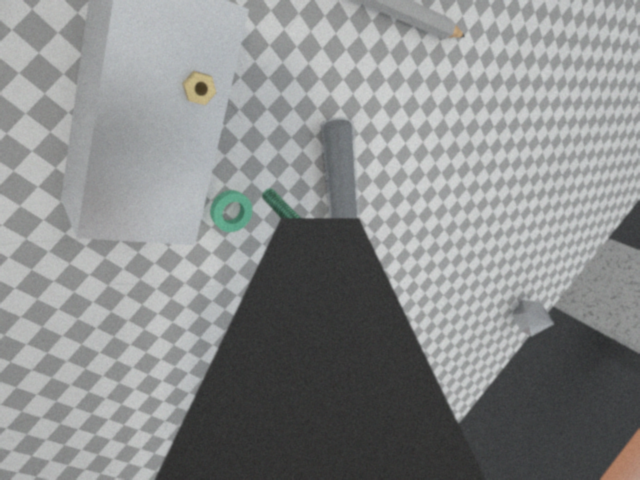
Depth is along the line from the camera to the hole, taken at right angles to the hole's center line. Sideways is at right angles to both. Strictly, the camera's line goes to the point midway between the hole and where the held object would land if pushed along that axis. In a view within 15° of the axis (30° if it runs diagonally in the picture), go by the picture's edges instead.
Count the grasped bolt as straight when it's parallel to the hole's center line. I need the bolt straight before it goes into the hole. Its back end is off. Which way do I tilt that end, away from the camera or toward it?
Toward the camera.
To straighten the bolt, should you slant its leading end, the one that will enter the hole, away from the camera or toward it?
away
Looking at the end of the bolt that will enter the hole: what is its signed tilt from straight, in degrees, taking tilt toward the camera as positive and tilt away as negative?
10°
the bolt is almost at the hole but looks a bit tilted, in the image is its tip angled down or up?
its tip is angled up.
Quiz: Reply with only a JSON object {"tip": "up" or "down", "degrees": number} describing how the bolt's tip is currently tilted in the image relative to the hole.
{"tip": "up", "degrees": 9}
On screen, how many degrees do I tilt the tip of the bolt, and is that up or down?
9°, down
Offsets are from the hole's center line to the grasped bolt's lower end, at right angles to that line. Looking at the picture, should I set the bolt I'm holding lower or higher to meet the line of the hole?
higher
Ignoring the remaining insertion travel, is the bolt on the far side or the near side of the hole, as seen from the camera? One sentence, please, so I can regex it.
It is on the far side.
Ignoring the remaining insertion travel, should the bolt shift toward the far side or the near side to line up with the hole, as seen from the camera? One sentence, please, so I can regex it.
It should shift toward the near side.
